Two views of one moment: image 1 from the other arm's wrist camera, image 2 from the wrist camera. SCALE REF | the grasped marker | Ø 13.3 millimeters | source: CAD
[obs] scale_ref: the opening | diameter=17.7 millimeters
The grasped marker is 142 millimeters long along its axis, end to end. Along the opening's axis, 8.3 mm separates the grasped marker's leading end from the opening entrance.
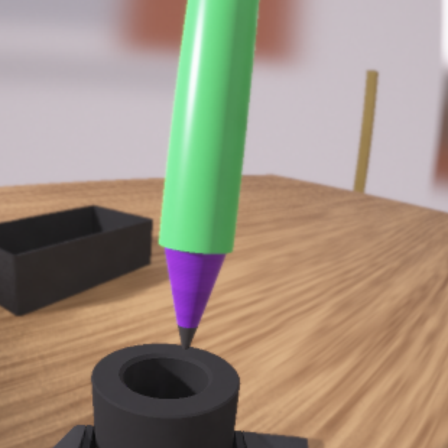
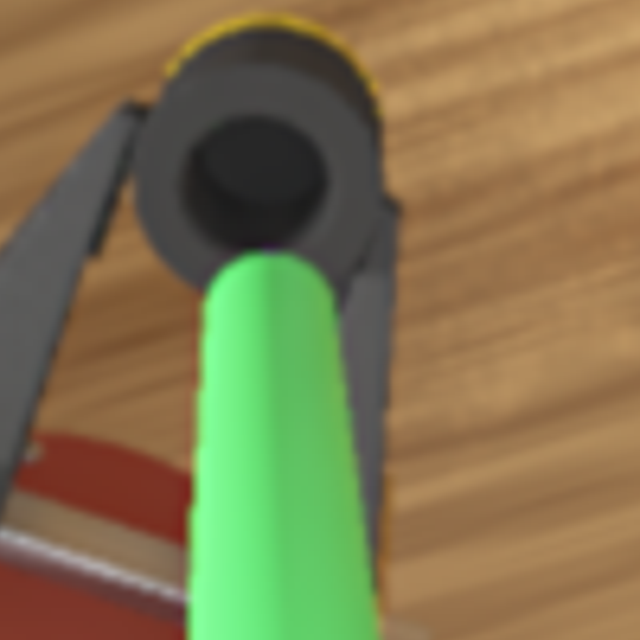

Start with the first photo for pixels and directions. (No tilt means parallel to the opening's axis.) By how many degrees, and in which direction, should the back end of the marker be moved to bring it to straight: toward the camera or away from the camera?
3°, toward the camera

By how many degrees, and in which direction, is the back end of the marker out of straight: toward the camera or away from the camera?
3°, away from the camera
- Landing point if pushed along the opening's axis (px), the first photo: (183, 385)
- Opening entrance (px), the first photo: (165, 373)
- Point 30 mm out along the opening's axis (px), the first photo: (172, 230)
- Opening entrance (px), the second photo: (257, 188)
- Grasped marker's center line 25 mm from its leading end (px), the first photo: (199, 216)

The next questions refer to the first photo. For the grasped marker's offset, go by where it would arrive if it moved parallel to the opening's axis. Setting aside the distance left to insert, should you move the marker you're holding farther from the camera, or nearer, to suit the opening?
Farther
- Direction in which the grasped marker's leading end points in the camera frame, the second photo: [-0.15, -0.26, 0.95]

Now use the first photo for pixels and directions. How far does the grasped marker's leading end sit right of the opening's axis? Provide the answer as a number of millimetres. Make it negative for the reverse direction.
4

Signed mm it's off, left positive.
-4 mm
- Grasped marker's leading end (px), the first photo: (185, 348)
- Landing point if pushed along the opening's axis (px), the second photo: (272, 231)
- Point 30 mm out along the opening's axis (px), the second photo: (240, 279)
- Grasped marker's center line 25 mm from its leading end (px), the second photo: (271, 333)
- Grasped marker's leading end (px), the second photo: (269, 255)

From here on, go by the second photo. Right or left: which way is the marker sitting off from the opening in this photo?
right

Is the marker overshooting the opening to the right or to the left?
right

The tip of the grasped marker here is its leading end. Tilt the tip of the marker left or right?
Right
